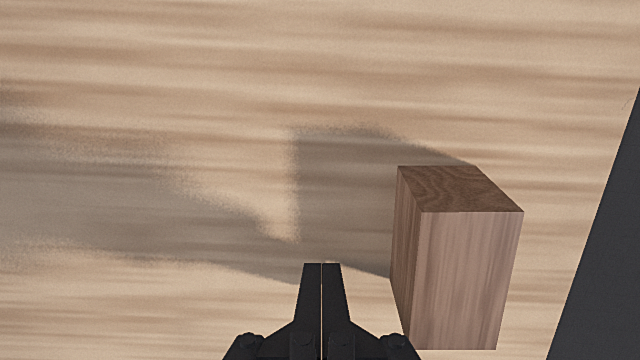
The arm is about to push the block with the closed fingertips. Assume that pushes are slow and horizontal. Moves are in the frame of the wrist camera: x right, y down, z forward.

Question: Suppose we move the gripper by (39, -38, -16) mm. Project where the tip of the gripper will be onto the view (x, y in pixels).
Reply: (438, 178)

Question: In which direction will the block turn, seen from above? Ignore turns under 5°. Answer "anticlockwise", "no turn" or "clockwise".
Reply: clockwise
